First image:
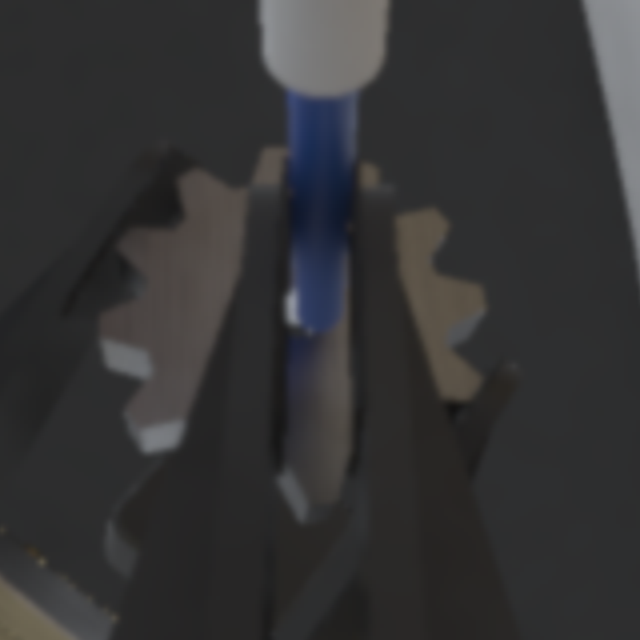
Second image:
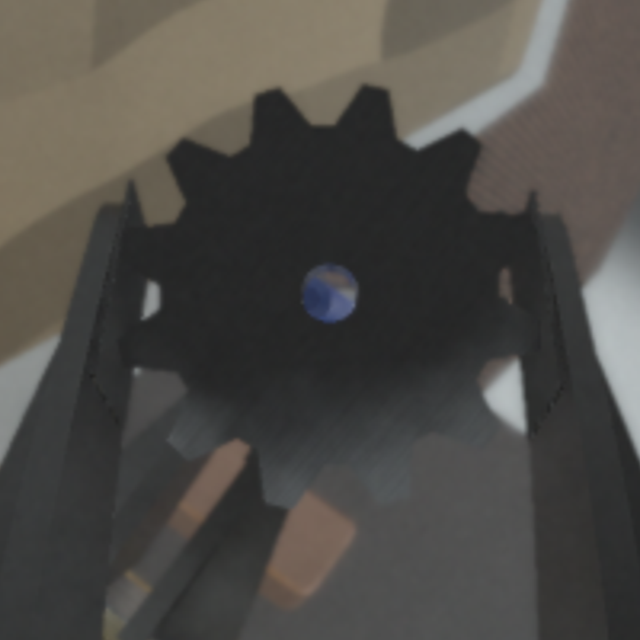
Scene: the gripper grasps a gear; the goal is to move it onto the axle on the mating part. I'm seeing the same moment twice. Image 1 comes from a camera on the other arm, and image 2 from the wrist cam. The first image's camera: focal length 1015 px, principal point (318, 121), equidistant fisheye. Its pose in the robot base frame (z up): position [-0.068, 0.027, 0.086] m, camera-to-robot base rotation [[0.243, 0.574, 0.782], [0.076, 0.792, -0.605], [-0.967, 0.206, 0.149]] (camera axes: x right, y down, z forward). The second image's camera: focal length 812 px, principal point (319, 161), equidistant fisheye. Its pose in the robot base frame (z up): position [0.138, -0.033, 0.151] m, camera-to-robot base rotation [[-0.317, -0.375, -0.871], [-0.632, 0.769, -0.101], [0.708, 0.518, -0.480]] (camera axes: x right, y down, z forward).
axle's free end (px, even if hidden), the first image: (318, 315)
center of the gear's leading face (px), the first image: (296, 313)
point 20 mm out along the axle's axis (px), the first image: (317, 378)
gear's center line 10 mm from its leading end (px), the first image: (290, 342)
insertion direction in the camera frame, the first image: [0.01, -0.61, -0.79]
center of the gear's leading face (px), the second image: (329, 298)
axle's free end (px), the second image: (307, 298)
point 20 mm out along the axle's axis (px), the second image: (280, 285)
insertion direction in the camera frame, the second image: [0.13, 0.23, 0.96]
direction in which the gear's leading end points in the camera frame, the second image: [0.01, 0.22, 0.97]
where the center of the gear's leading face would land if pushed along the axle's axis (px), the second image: (332, 299)
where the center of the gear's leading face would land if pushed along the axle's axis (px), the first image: (296, 302)

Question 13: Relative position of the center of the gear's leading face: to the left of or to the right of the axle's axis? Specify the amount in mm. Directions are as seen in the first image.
2.7 mm left

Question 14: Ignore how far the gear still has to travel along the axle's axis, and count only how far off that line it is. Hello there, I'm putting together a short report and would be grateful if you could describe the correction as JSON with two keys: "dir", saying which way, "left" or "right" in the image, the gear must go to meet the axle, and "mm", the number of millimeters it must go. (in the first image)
{"dir": "right", "mm": 2.7}

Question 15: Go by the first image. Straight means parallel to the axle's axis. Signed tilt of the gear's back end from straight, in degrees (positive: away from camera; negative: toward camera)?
+3°

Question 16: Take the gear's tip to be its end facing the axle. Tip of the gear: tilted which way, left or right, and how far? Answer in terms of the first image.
6° to the right

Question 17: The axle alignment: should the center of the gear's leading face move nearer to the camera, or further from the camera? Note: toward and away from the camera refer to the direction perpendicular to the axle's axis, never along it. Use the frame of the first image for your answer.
nearer

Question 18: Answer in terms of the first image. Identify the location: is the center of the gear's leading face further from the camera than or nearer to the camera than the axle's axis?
further
